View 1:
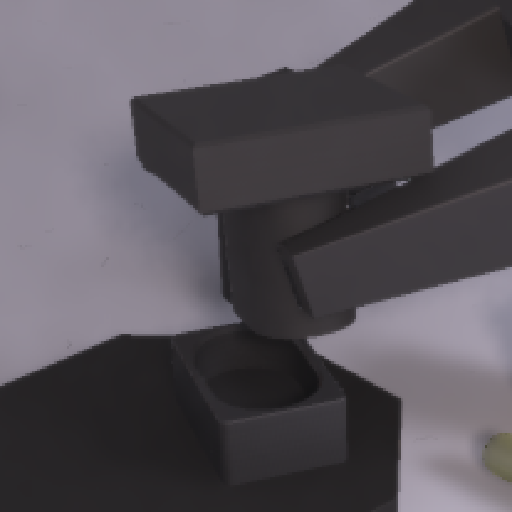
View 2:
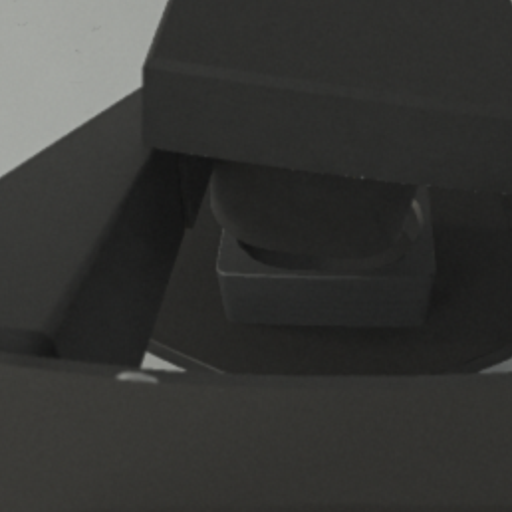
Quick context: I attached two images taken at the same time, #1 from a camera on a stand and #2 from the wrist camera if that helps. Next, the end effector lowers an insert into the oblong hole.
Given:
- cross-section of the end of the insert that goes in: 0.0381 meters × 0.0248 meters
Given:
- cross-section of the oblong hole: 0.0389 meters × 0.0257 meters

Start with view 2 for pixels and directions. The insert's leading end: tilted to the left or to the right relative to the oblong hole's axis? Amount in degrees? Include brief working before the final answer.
Leading end at [308, 205]
30 mm back along its center line: [333, 83]
If it were straight, that would be at [302, 81]
The difference has a component of 31.5 px to the right
At about 5.98 px/mm, that's 31.5 / 5.98 = 5.3 mm
Its top leans asin(5.3 / 30) = 10° that way, so its leading end points to the left
Answer: 10° left
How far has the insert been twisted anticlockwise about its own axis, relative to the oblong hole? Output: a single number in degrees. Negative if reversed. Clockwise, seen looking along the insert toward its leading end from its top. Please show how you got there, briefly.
Across its leading end, its midline runs from [211, 191] to [403, 216]
Matched to the oblong hole, that would run from [211, 190] to [403, 217]
So it's rolled about 1° anticlockwise
Answer: +1
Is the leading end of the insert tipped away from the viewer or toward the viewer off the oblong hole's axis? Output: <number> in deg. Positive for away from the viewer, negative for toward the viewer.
+1
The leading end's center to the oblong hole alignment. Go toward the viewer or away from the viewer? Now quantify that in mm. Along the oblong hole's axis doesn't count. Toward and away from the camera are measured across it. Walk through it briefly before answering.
View 2: leading end at [308, 205], oblong hole at [327, 220]
View 1: leading end at [293, 312], oblong hole at [255, 365]
Let g be the gap along the axis, d the offset away from view 2's camera, and s the offset to the right in view 2
s ≈ -3.7 mm
In view 2 it looks 3.0 mm out along the axis: 0.67 g + 0.74 d + 0.01 s = 3.0
In view 1 it looks 12.0 mm out along the axis: 0.86 g - 0.18 d + 0.47 s = 12.0
Solving: g = 14.2 mm, d = -8.7 mm
Answer: 8.7 mm away
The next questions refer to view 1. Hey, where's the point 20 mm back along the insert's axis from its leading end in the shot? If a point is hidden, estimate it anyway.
[285, 229]
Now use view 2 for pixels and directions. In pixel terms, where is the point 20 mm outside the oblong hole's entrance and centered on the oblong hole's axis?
[325, 151]
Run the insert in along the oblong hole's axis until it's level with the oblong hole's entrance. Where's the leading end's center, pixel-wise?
[311, 251]
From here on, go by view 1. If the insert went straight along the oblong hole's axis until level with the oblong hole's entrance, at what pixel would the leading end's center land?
[295, 364]
